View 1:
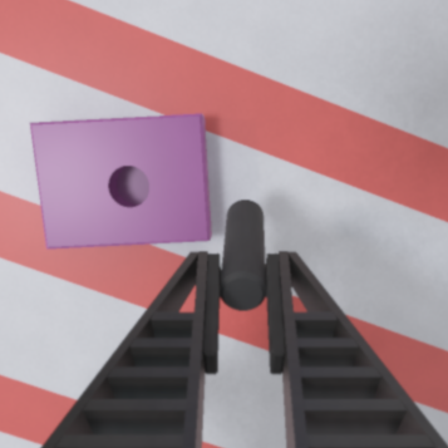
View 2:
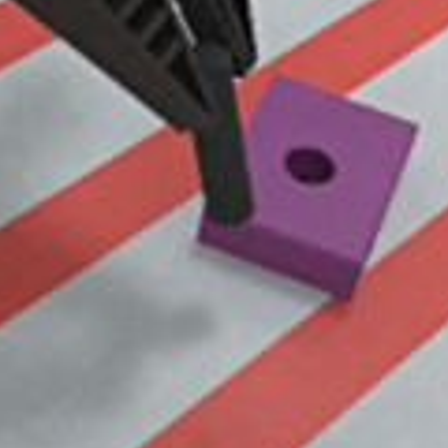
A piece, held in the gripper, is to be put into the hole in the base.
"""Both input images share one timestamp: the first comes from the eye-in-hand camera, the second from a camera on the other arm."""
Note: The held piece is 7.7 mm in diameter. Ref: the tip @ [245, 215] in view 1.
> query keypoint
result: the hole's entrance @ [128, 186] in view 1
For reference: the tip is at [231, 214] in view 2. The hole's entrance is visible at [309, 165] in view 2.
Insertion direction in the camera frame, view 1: [0.00, -0.23, 0.97]
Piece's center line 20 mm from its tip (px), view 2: [212, 111]
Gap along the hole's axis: 9.3 mm
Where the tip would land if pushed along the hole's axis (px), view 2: [222, 252]
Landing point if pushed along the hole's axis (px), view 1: [244, 210]

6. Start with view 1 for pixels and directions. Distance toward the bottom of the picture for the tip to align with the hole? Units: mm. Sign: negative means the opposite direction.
-5.4

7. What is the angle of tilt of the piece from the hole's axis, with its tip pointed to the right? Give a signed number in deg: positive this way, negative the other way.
1.5

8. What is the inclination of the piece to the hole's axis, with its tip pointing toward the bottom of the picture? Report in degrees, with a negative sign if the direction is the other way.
-18.9

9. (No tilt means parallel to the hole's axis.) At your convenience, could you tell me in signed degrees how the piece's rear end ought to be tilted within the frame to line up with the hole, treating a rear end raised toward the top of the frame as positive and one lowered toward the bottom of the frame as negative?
+18.9°

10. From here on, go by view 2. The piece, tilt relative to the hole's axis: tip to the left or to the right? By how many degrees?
18.2° right

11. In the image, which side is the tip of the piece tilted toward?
Right
